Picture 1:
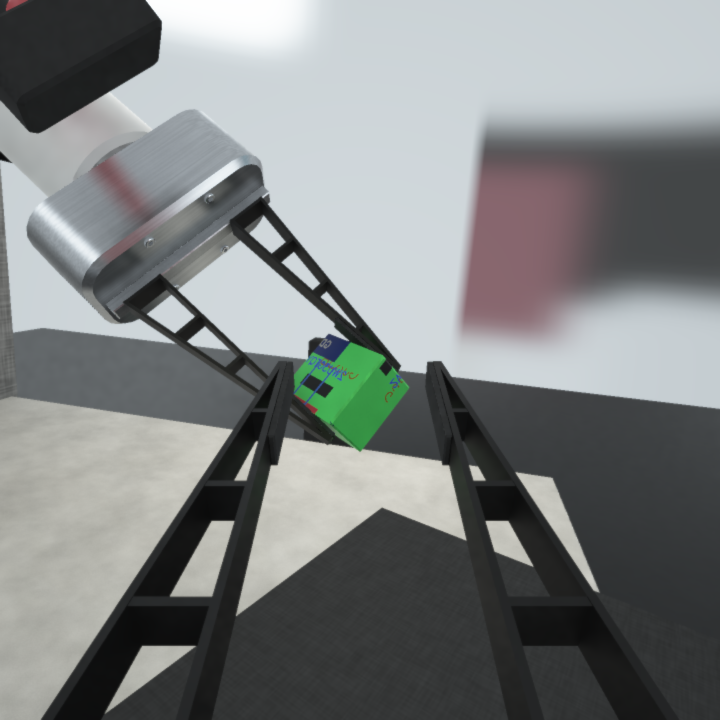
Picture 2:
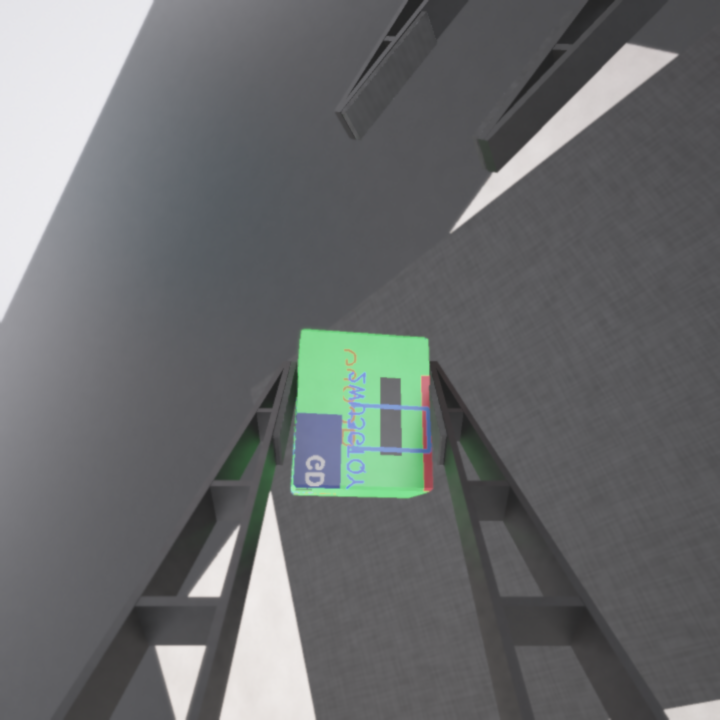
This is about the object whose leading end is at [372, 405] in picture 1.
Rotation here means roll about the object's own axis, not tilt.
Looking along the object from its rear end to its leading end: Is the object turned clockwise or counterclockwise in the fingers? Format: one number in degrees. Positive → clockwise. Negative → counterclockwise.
+8.6

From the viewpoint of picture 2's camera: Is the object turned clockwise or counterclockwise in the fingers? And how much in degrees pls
8.6° clockwise
